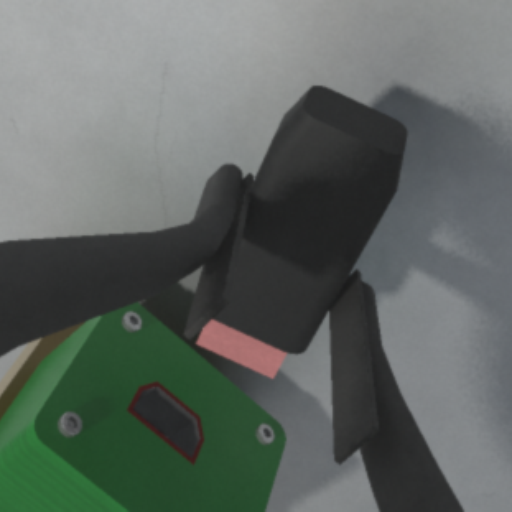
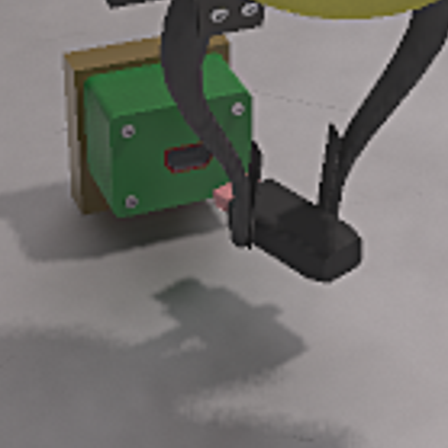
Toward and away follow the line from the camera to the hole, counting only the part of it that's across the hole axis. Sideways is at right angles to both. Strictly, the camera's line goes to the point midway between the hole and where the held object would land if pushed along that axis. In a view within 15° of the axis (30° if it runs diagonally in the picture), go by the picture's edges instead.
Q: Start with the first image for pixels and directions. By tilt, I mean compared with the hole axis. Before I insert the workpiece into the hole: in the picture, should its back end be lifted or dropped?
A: Dropped

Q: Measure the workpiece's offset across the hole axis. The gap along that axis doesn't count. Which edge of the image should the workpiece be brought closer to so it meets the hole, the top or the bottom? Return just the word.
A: bottom

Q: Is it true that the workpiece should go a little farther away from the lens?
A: Yes

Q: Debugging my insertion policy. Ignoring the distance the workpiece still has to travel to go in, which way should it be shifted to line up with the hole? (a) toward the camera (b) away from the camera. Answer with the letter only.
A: b

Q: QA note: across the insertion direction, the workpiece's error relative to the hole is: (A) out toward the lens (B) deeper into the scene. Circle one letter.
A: A

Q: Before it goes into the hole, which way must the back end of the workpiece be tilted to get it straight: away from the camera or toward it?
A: The back end must be tilted 8.1° away from the camera.

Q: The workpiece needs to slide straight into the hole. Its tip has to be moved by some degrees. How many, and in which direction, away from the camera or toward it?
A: 8.1 degrees, toward the camera.
